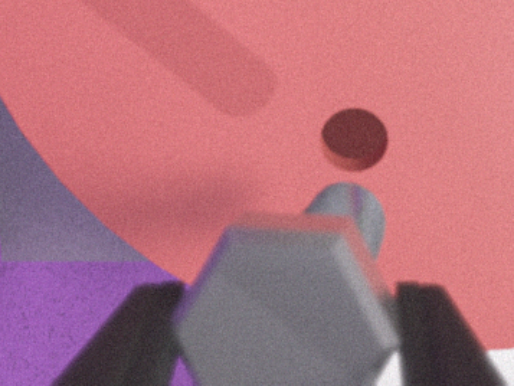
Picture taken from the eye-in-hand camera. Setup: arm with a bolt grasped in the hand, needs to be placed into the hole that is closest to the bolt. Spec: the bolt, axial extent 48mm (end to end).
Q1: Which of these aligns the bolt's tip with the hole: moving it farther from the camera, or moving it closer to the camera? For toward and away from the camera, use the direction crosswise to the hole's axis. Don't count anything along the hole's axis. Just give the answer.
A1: Closer

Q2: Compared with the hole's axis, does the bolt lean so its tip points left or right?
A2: Right

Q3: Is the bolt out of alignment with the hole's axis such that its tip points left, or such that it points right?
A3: Right

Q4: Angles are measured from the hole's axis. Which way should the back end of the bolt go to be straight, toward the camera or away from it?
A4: Away from the camera, by 17°.

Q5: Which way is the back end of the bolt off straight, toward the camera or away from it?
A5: Toward the camera, by 17°.

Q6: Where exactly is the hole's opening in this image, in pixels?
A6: (354, 140)

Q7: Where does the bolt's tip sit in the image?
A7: (347, 221)

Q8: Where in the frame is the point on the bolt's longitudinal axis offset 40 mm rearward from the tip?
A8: (295, 310)

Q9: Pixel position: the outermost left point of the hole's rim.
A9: (319, 141)

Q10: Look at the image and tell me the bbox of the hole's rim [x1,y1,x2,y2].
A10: [320, 108, 388, 172]

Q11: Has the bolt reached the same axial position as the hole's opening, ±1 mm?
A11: No

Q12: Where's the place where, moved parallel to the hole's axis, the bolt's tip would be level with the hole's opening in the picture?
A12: (345, 146)

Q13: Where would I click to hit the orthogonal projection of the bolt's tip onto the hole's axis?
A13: (358, 213)
